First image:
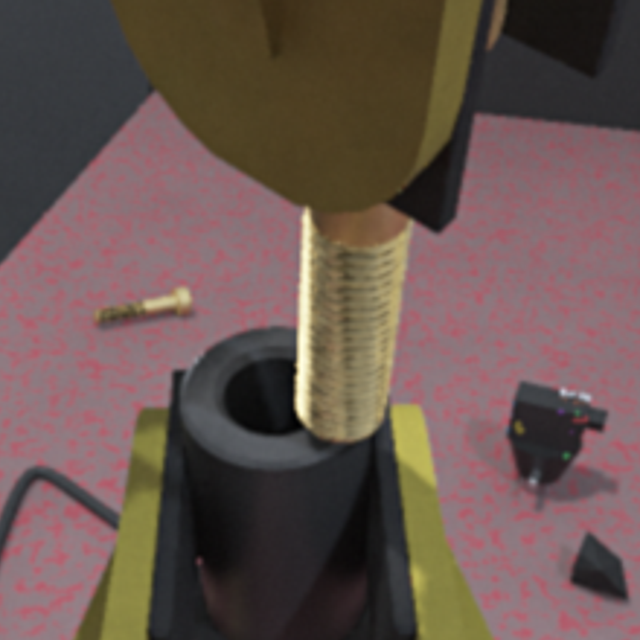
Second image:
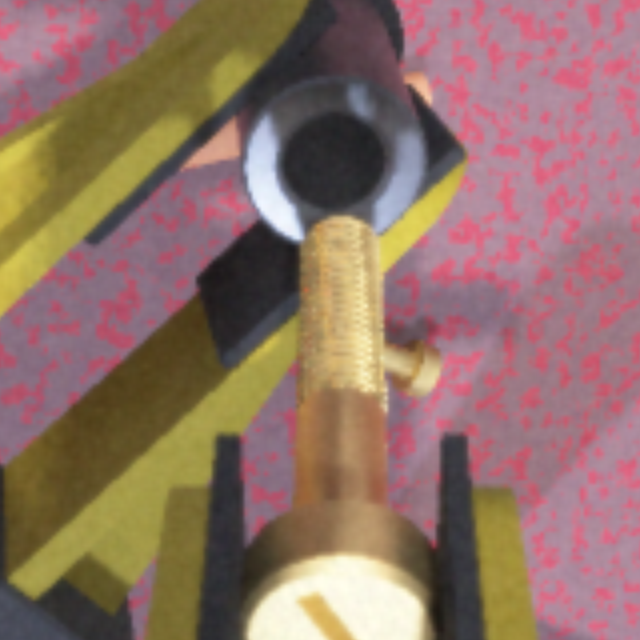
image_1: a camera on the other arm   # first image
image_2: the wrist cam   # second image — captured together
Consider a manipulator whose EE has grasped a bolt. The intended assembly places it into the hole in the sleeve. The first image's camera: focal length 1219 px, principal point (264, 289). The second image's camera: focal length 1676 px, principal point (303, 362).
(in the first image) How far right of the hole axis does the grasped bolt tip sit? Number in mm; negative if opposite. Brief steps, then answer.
Tip at (341, 406), hole at (275, 389)
Gap along the axis ≈ 2.0 mm
Pushed straight in, it lands at (341, 426)
Its miss has a component of 64.9 px right
Scale that way ≈ 14.38 px/mm
Offset = 64.9 / 14.38 = 4.5 mm
So: 4.5

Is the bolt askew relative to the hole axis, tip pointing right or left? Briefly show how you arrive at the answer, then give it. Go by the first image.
Tip at (341, 406)
10 mm back along its center line: (349, 317)
If it were straight, that would be at (341, 298)
The difference has a component of 6.5 px right
At about 16.32 px/mm, that's 6.5 / 16.32 = 0.4 mm
Its back end leans asin(0.4 / 10) = 2° that way, so its tip points left
So: Left

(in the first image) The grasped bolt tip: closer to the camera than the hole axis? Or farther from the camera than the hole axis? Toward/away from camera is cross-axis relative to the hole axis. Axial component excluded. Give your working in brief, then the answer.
The first image: tip at (341, 406), hole at (275, 389)
The second image: tip at (340, 248), hole at (334, 166)
Let g be the gap along the axis, d the offset away from the first image's camera, and s the offset to the right in the first image
s ≈ 4.5 mm
In the first image it looks -1.4 mm out along the axis: 0.68 g + 0.74 d - 0.03 s = -1.4
In the second image it looks 6.0 mm out along the axis: 0.4 g - 0.44 d + 0.8 s = 6.0
Solving: g = 2.0 mm, d = -3.6 mm
So: Closer

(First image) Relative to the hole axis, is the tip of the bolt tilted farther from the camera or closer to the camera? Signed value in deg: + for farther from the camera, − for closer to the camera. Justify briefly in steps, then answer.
If it were straight, the bolt would be seen about 42° from end-on
It's seen about 33° from end-on
Its back end leans 42 - 33 = 9° closer to the camera, so its tip points farther from the camera
So: 9
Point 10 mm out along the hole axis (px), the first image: (270, 285)
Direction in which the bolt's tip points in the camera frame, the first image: [0.00, 0.62, 0.78]
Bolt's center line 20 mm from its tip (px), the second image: (340, 421)
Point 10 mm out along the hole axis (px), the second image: (347, 224)
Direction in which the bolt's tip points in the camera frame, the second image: [0.02, -0.61, 0.79]
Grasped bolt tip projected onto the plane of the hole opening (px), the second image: (338, 236)

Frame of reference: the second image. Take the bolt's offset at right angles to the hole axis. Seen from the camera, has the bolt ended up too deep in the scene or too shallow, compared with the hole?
Too deep

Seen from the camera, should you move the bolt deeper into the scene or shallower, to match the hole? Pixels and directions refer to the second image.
Shallower
